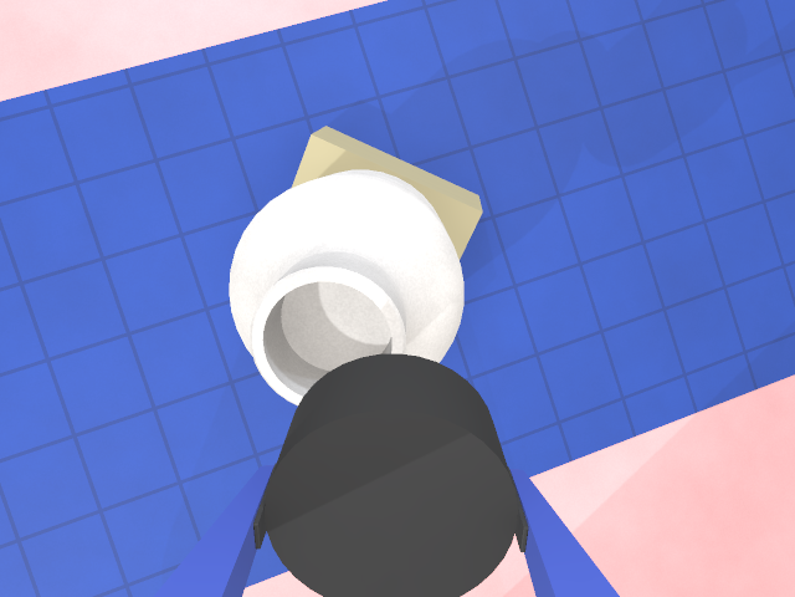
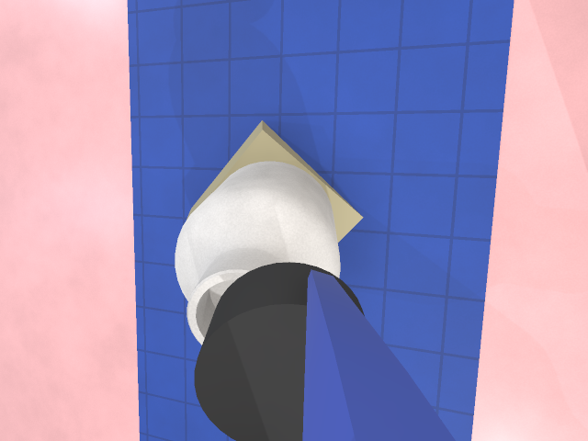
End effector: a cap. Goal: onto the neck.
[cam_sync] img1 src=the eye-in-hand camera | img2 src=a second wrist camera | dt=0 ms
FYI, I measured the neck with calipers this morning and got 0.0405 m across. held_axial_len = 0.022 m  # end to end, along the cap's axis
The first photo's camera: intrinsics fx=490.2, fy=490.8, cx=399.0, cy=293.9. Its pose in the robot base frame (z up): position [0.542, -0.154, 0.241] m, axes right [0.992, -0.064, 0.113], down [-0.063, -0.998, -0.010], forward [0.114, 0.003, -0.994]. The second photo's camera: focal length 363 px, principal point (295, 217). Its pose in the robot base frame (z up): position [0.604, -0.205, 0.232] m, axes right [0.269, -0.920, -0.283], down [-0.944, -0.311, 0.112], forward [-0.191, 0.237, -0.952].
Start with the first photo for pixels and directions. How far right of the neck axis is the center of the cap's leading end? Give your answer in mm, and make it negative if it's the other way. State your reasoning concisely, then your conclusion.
Leading end at (392, 446), neck at (327, 344)
Gap along the axis ≈ 21.9 mm
Pushed straight on, it lands at (394, 398)
Its miss has a component of 76.7 px right
Scale that way ≈ 3.84 px/mm
Offset = 76.7 / 3.84 = 20.0 mm
Answer: 20.0

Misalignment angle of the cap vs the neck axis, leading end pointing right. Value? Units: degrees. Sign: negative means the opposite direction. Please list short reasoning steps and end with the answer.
Leading end at (392, 446)
20 mm back along its center line: (391, 513)
If it were straight, that would be at (389, 509)
The difference has a component of 2.7 px right
At about 5.44 px/mm, that's 2.7 / 5.44 = 0.5 mm
Its tail end leans asin(0.5 / 20) = 1° that way, so its leading end points left
Answer: -1

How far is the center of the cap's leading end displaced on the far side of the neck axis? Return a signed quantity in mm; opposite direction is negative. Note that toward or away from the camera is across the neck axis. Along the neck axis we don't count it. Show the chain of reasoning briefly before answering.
The first photo: leading end at (392, 446), neck at (327, 344)
The second photo: leading end at (289, 330), neck at (240, 319)
Let g be the gap along the axis, d the offset away from the first photo's camera, and s the offset to the right in the first photo
s ≈ 20.0 mm
In the first photo it looks 15.6 mm out along the axis: 0.4 g + 0.9 d - 0.18 s = 15.6
In the second photo it looks -1.1 mm out along the axis: 0.59 g + 0.15 d - 0.79 s = -1.1
Solving: g = 22.0 mm, d = 11.6 mm
Answer: 11.6

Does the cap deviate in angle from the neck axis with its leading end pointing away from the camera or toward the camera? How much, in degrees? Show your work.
Leading end at (392, 446)
20 mm back along its center line: (391, 513)
If it were straight, that would be at (389, 509)
The difference has a component of 4.2 px away from the camera
At about 4.6 px/mm, that's 4.2 / 4.6 = 0.9 mm
Its tail end leans asin(0.9 / 20) = 3° that way, so its leading end points toward the camera
Answer: Toward, 3°
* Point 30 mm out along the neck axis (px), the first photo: (304, 401)
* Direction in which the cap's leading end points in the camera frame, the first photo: [0.00, -0.33, 0.95]
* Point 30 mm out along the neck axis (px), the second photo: (220, 380)
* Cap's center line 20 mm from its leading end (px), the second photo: (287, 380)
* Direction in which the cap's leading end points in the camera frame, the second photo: [0.00, -0.33, 0.95]
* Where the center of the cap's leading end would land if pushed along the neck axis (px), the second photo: (293, 292)

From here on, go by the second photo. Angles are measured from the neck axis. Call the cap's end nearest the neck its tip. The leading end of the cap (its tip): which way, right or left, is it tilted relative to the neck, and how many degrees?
Left, 3°
